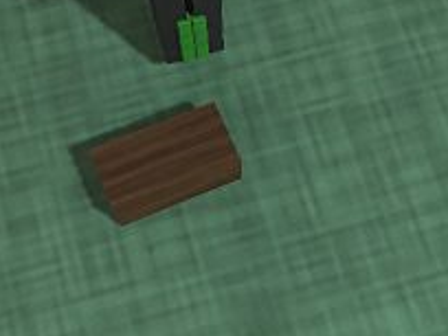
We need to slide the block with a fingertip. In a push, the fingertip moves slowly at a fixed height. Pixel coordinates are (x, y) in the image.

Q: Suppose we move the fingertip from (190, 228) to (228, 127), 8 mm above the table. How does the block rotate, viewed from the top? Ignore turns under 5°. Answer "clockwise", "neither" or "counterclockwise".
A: counterclockwise

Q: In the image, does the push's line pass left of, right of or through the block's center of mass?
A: Right of it

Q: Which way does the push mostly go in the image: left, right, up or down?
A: up
